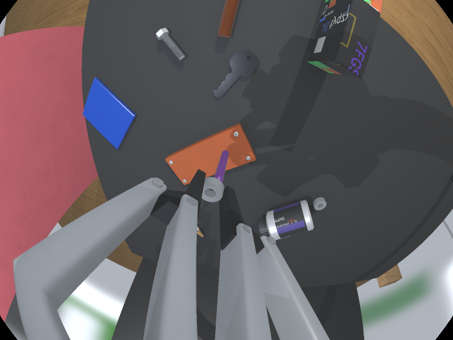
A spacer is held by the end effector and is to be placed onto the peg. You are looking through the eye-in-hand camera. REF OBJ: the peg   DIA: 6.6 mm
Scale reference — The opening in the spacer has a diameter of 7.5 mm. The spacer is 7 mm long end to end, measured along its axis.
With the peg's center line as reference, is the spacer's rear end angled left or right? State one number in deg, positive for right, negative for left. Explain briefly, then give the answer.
Leading end at (212, 186)
10 mm back along its center line: (209, 196)
If it were straight, that would be at (209, 196)
The difference has a component of 0.0 px left
At about 1.6 px/mm, that's 0.0 / 1.6 = 0.0 mm
Its rear end leans asin(0.0 / 10) = 0° that way
=> 0
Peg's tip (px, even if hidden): (217, 181)
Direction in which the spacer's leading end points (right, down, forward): [0.13, -0.57, 0.82]
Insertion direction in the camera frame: [0.13, -0.57, 0.82]
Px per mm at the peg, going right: 1.4
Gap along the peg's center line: 7.3 mm
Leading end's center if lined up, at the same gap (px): (215, 188)
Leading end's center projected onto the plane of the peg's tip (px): (214, 179)
